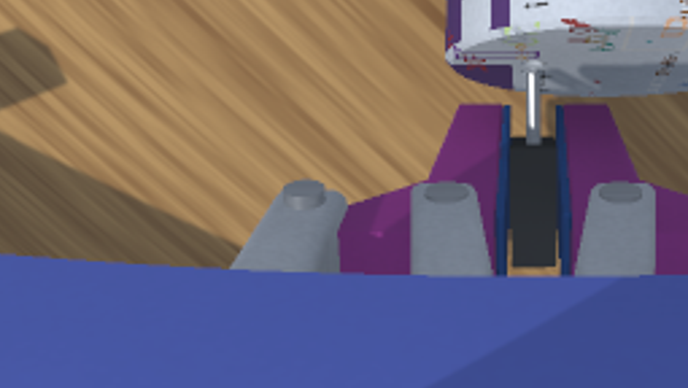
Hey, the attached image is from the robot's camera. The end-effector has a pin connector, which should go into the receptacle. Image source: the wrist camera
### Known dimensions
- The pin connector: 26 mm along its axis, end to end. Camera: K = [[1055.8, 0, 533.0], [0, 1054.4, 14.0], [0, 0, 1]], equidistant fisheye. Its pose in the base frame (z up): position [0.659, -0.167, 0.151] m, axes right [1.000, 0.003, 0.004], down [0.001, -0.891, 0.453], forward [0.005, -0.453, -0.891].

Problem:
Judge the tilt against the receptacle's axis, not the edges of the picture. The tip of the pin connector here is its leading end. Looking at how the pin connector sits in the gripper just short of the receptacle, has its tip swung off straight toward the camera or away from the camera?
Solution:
Its tip has swung 17° toward the camera.
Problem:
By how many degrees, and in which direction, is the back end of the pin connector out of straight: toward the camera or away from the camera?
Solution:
17°, away from the camera
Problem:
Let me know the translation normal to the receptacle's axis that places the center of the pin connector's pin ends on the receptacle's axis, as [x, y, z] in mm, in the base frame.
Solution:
[0.0, -1.0, -1.1]
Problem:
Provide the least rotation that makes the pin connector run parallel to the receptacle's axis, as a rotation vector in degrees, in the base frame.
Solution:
[-17, 0, 0]
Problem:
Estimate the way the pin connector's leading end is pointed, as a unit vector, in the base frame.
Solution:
[0.00, 0.90, -0.43]
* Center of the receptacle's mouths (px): [532, 67]
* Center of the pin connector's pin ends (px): [533, 73]
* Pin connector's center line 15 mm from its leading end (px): [533, 183]
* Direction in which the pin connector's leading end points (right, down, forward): [0.00, -1.00, -0.02]
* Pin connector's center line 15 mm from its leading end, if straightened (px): [533, 184]
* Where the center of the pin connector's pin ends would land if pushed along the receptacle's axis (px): [533, 65]
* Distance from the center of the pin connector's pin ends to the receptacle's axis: 1.5 mm
